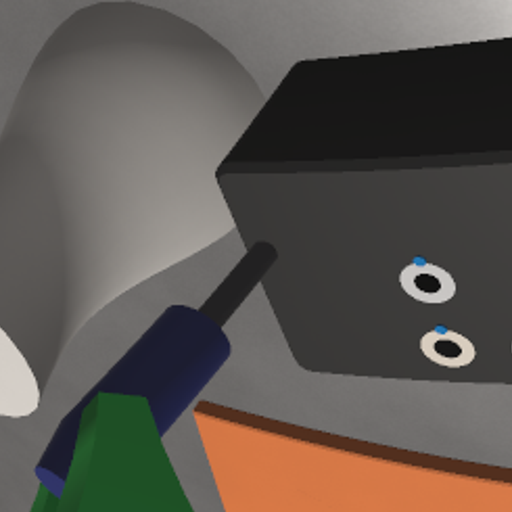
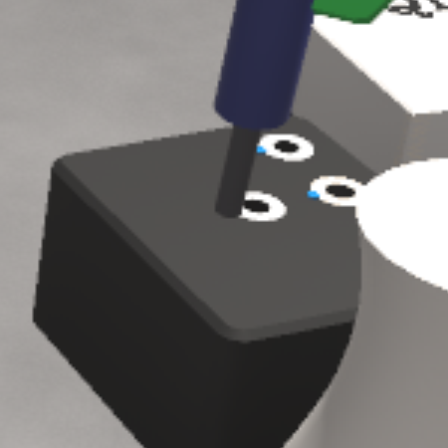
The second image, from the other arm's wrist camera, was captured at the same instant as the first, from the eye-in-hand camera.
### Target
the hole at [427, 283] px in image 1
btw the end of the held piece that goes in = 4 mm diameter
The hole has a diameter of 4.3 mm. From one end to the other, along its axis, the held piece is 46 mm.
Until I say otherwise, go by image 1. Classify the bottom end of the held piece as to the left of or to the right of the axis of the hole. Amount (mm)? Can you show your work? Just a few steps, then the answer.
Tip at [267, 248], hole at [427, 283]
Gap along the axis ≈ 11.3 mm
Pushed straight in, it lands at [299, 199]
Its miss has a component of 153.0 px to the left
Scale that way ≈ 6.53 px/mm
Offset = 153.0 / 6.53 = 23.4 mm
Final answer: Left, 23.4 mm

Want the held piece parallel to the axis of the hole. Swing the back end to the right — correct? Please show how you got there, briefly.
Tip at [267, 248]
30 mm back along its center line: [142, 395]
If it were straight, that would be at [161, 403]
The difference has a component of 21.6 px to the left
At about 8.04 px/mm, that's 21.6 / 8.04 = 2.7 mm
Its back end leans asin(2.7 / 30) = 5° that way, so its tip points to the right
Final answer: Yes

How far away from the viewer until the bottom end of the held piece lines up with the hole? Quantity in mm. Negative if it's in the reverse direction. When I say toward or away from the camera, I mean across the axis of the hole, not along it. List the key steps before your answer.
Image 1: tip at [267, 248], hole at [427, 283]
Image 2: tip at [227, 212], hole at [256, 206]
Let g be the gap along the axis, d the offset away from image 1's camera, and s the offset to the right in image 1
s ≈ -23.4 mm
In image 1 it looks 3.9 mm out along the axis: 0.75 g + 0.65 d + 0.07 s = 3.9
In image 2 it looks -3.8 mm across the axis (right is positive): 1.0 d - 0.04 s = -3.8
Solving: g = 11.5 mm, d = -4.7 mm
Final answer: 4.7

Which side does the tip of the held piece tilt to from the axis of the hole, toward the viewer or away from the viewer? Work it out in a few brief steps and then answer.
If it were straight, the held piece would be seen about 51° from end-on
It's seen about 54° from end-on
Its back end leans 54 - 51 = 3° away from the viewer, so its tip points toward the viewer
Final answer: Toward
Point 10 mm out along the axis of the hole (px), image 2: [267, 150]
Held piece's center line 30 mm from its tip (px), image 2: [268, 35]
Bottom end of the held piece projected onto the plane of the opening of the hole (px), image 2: [215, 278]

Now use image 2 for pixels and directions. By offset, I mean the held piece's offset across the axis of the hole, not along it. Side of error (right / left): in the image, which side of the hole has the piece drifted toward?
Left

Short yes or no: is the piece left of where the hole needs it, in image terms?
Yes

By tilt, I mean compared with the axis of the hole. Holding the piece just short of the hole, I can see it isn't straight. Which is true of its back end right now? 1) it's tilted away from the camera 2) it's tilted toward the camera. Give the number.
2
